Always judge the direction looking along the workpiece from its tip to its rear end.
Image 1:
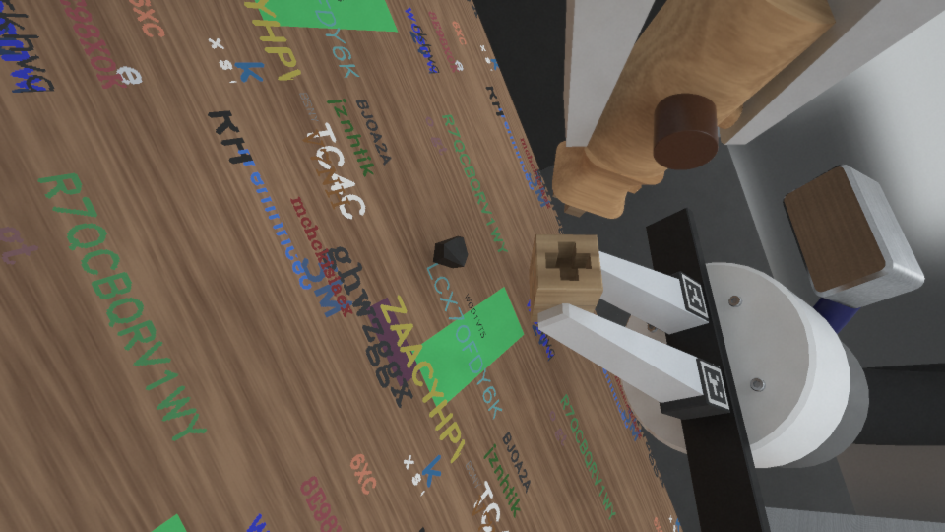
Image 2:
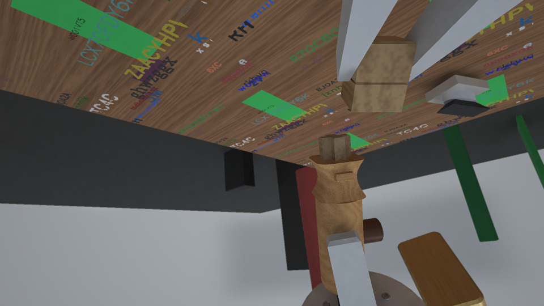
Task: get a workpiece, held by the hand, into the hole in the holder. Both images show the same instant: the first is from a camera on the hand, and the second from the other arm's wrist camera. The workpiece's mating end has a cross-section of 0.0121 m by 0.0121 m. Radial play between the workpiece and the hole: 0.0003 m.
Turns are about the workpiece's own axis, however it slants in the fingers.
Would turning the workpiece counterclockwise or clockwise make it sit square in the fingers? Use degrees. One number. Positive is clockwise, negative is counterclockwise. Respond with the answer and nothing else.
11
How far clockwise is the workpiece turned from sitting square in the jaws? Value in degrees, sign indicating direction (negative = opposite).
-11
